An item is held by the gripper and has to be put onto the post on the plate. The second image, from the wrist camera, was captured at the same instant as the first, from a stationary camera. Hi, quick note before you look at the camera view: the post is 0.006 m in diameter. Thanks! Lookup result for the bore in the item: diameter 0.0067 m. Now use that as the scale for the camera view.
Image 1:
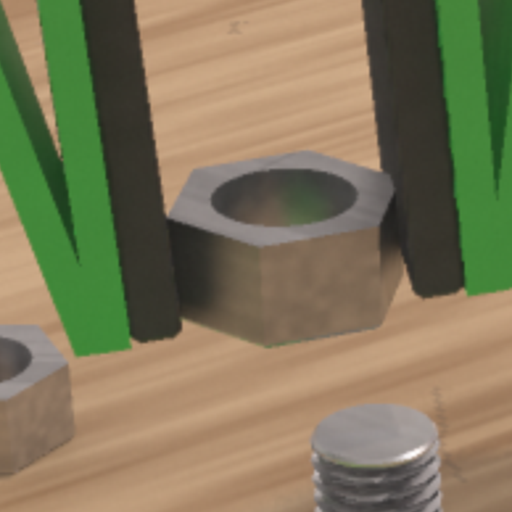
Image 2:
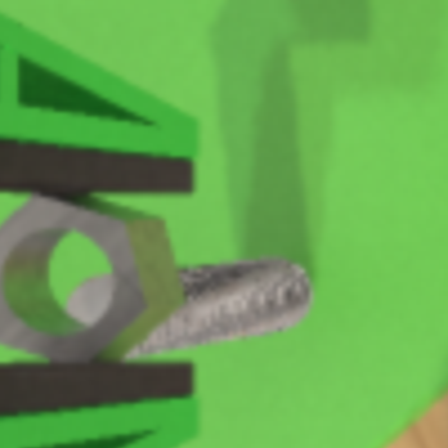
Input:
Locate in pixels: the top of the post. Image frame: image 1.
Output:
[374, 431]
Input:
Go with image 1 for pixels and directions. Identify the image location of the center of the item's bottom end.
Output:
[289, 300]
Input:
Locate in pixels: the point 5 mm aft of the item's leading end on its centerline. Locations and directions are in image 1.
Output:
[284, 199]
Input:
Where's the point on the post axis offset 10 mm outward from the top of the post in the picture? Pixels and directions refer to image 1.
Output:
[363, 233]
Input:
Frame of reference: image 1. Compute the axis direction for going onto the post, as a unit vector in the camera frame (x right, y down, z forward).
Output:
[0.03, 0.87, 0.49]
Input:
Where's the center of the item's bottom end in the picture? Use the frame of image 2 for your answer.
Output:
[102, 275]
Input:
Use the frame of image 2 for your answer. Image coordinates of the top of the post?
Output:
[105, 318]
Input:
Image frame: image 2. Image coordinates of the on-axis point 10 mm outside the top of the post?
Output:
[13, 331]
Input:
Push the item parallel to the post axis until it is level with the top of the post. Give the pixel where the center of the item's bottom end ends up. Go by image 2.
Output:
[150, 270]
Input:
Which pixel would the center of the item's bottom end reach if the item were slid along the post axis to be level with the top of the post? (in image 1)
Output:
[296, 408]
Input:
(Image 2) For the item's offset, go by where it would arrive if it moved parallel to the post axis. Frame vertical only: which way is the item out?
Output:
Toward the top
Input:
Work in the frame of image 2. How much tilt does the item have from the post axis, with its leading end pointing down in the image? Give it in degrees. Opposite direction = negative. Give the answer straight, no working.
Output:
-1
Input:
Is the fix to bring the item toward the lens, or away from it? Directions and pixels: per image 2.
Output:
Away from the lens, 3 mm.
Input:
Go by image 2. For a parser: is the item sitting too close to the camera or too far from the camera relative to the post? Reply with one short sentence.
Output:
It is too close to the camera.
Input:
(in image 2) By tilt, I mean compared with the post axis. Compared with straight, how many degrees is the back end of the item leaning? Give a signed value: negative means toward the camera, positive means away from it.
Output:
-2°
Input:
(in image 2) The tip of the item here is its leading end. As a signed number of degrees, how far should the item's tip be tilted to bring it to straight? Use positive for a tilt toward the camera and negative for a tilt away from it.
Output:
+2°
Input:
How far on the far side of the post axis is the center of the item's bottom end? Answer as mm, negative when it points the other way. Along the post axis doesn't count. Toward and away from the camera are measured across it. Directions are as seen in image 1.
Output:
+3
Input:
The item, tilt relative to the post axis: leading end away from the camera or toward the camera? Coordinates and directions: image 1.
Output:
toward
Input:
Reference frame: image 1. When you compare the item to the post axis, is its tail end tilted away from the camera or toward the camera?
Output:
away
